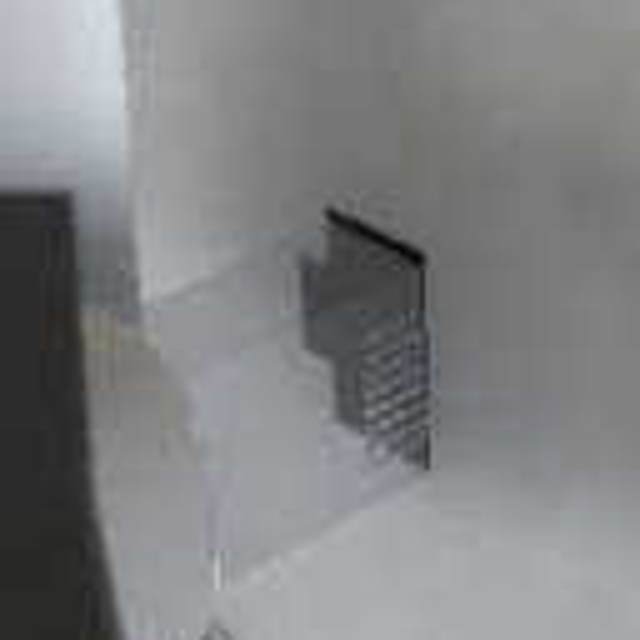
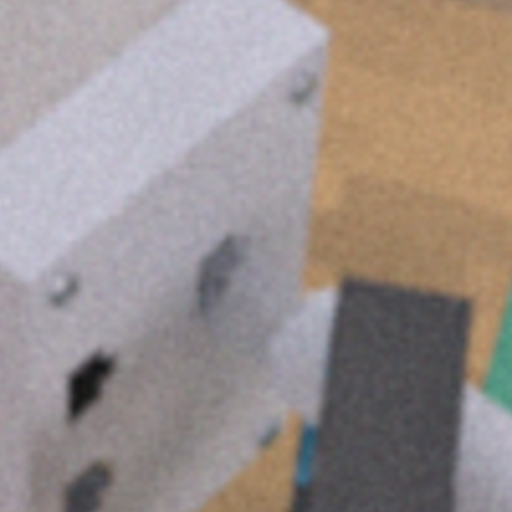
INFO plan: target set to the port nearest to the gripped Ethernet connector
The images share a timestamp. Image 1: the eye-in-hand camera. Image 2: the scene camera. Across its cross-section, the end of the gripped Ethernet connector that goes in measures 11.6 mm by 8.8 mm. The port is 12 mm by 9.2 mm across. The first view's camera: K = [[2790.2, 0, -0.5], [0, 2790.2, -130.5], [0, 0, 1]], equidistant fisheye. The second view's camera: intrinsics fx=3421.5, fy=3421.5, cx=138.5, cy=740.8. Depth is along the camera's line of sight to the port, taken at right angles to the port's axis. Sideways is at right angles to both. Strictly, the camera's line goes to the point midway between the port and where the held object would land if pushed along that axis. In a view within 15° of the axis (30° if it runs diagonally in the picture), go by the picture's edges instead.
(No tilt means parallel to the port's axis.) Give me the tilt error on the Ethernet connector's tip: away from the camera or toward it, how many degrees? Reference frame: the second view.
Away from the camera, 2°
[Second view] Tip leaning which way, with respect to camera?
Away from the camera.
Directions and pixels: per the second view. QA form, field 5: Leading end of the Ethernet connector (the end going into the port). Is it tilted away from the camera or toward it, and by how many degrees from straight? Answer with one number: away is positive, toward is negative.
2°
